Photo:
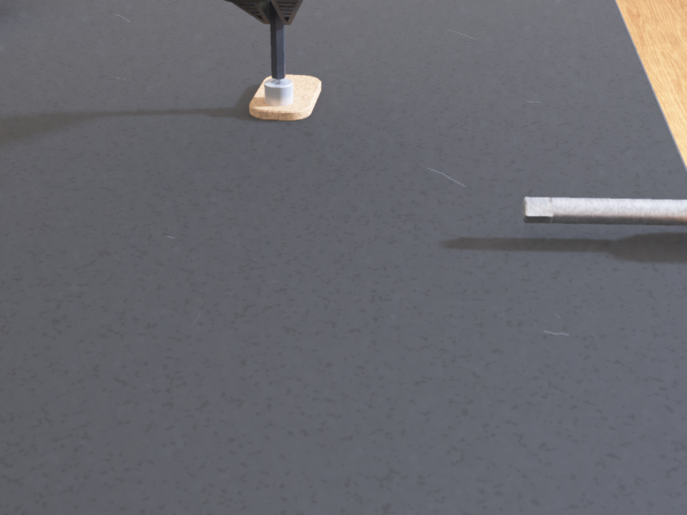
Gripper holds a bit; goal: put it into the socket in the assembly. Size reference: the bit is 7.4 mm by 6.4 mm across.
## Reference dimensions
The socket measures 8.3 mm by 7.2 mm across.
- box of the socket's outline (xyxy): [270, 79, 286, 84]
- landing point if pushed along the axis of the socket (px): (278, 80)
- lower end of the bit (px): (278, 77)
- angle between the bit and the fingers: 47 deg
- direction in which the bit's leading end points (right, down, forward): [-0.01, 0.87, 0.49]
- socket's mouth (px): (278, 82)
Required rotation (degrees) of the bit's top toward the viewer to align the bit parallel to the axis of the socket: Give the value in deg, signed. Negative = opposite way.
0
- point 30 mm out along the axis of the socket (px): (277, 21)
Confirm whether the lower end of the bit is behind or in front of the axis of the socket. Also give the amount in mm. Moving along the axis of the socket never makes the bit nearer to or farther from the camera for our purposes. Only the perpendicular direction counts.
2.7 mm behind
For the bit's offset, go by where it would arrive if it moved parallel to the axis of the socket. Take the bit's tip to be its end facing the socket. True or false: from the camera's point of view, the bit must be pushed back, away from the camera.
False
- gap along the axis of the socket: 1.4 mm
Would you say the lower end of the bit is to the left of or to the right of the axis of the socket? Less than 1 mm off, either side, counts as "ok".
ok
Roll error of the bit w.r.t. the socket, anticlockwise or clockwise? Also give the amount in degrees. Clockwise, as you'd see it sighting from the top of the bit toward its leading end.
Can't tell exactly from this view: probably between 22 deg clockwise and 9 deg anticlockwise. I'd look again from closer, or from another side.
